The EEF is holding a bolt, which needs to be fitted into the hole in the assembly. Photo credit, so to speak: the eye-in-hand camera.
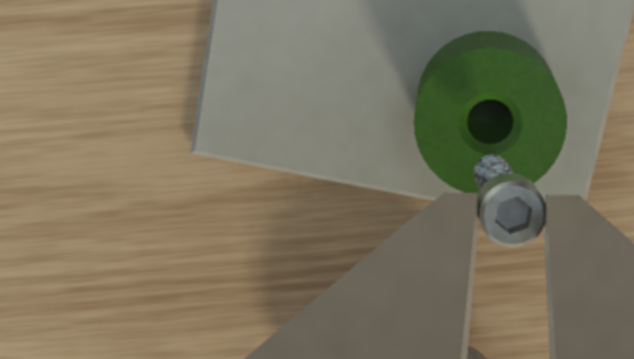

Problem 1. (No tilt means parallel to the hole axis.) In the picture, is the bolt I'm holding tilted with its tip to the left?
Yes

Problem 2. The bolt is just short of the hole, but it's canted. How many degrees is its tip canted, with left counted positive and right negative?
+5°

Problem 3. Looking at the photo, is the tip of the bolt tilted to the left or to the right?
To the left.

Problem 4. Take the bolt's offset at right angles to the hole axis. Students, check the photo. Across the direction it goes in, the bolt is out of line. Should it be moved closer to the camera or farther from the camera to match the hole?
Closer

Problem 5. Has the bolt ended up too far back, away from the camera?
Yes

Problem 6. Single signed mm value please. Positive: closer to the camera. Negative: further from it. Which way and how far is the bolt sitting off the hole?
-4.8

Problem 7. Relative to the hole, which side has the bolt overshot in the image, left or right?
Left

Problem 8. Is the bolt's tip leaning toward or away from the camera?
It's leaning away from the camera.

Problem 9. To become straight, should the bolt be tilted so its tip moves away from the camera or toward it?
It should be tilted so its tip moves toward the camera.
